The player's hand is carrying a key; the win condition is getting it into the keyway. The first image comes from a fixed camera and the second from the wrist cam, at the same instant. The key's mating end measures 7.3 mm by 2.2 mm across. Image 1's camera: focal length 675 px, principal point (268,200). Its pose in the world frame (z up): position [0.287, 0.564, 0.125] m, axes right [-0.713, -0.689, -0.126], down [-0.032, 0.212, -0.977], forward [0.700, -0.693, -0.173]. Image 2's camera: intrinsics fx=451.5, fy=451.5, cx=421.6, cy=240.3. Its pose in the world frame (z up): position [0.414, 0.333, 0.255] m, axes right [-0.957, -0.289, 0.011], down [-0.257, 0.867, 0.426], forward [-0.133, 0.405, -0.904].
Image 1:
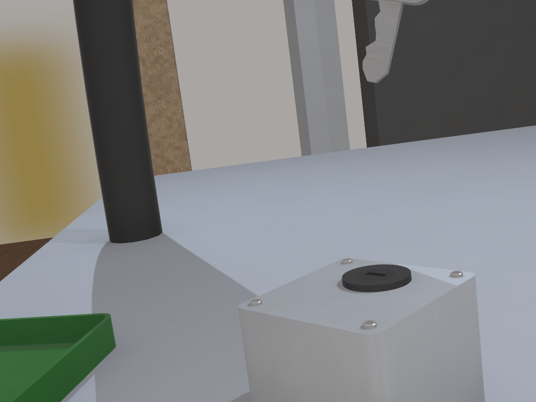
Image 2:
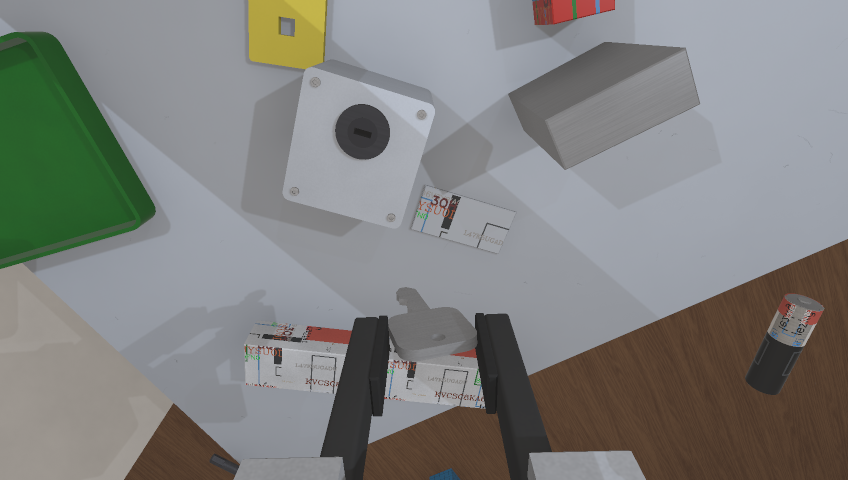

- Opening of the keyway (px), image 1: (376,274)
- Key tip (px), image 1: (372,82)
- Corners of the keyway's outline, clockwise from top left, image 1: (364,274), (369,272), (387,274), (383,276)
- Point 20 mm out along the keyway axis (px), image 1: (370,218)
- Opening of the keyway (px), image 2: (362,133)
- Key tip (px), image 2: (403,290)
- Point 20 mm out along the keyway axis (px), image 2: (357,143)
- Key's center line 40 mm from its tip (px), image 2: (439,344)
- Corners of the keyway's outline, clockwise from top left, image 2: (354,127), (371,132), (370,138), (353,133)
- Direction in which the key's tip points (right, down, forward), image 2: [-0.28, -0.25, 0.93]
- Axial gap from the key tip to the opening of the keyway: 67.2 mm
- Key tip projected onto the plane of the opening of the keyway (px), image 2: (406,216)
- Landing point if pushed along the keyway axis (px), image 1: (395,318)

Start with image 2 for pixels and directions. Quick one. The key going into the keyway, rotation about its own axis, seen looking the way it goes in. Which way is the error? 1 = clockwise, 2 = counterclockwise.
2

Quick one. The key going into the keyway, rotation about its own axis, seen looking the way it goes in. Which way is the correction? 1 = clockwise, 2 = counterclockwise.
1

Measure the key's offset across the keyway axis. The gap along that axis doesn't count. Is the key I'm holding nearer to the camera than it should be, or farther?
It's farther than it should be.

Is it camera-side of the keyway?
No.

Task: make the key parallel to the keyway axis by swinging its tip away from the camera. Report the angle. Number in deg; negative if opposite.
-13.2

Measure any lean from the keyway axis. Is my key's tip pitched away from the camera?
Yes.

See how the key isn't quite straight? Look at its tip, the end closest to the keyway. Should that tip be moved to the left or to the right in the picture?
Right

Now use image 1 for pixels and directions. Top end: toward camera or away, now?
away

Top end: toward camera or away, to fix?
toward

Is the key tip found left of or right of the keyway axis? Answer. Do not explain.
Right

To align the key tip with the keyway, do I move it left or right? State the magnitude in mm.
Left, 4.6 mm

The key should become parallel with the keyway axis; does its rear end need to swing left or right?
Left
